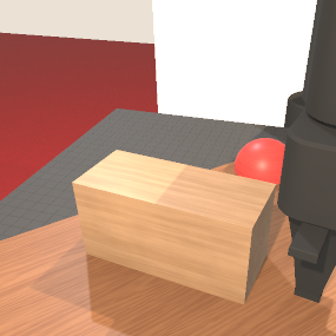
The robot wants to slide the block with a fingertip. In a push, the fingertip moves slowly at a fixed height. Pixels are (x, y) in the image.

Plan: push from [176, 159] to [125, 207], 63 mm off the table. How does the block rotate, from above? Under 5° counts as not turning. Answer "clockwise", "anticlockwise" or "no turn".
anticlockwise
